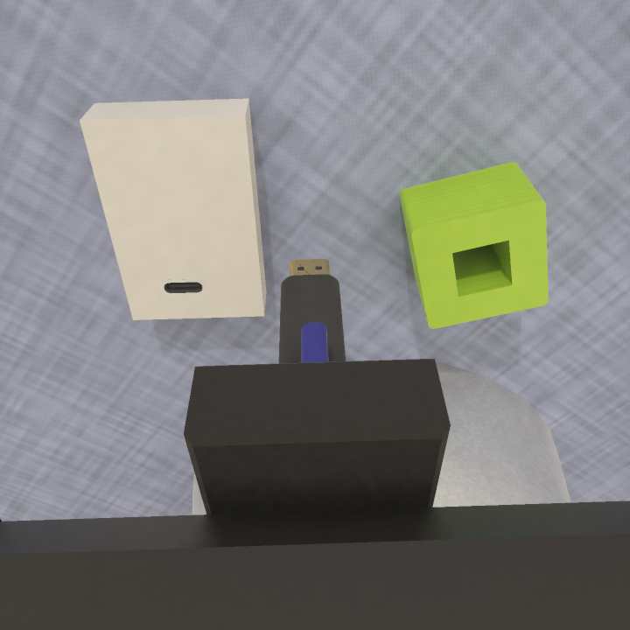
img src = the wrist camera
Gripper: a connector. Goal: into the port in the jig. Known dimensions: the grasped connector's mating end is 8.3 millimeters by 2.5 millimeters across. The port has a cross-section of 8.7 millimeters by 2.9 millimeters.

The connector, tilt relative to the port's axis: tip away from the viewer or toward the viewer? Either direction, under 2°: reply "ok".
Toward
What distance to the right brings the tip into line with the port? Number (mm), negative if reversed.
-26.2
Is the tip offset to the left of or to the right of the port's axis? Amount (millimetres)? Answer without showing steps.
26.2 mm right
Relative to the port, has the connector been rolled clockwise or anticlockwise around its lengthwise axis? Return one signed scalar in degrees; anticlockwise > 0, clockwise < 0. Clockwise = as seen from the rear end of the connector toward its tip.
0.0
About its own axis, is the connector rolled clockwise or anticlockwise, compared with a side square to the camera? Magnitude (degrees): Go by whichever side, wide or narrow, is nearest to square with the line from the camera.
0.4° anticlockwise
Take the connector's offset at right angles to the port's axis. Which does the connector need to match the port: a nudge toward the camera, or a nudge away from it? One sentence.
It needs a nudge away from the camera.
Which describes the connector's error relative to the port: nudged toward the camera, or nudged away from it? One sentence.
It's nudged toward the camera.
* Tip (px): (309,263)
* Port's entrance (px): (183,287)
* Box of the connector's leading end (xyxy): [289, 258, 329, 268]
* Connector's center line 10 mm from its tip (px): (310,294)
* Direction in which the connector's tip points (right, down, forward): [-0.02, -0.68, 0.74]
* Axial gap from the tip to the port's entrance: 4.9 mm
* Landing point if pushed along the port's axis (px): (309,251)
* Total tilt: 5.1°
